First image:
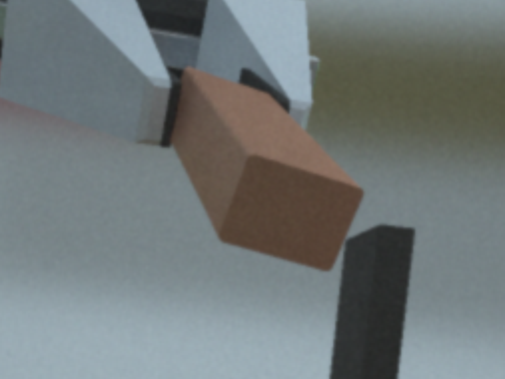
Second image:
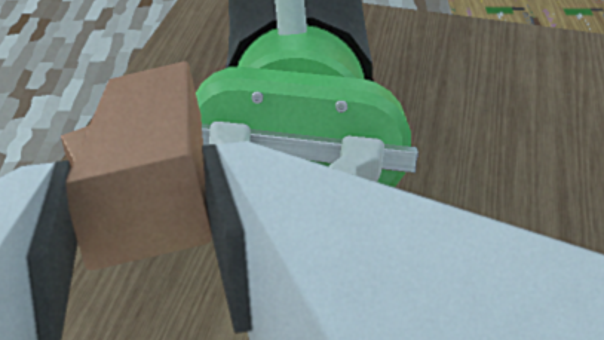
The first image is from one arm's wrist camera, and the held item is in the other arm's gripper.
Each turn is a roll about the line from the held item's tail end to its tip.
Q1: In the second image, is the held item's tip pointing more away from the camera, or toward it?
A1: away
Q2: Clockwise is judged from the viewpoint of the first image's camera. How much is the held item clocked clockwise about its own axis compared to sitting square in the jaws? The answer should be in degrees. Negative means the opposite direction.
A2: 8
